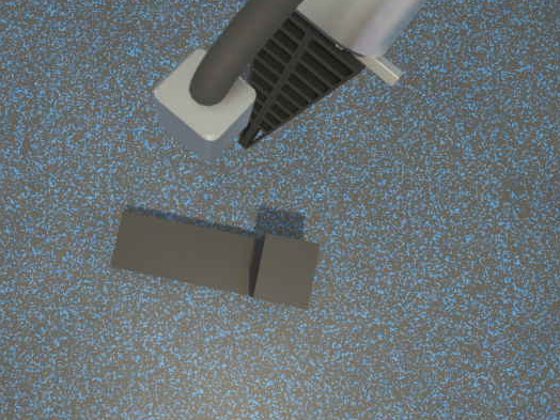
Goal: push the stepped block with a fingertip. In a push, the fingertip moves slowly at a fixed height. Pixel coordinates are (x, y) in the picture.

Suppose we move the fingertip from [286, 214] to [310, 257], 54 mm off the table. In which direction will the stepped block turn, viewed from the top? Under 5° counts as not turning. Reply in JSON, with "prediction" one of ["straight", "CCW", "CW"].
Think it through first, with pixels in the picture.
In the picture, it goes mostly down.
The center of mass is at [237, 263].
The push's line passes right of the center of mass.
Pushing down, right of the center of mass, turns it clockwise.
Answer: {"prediction": "CW"}
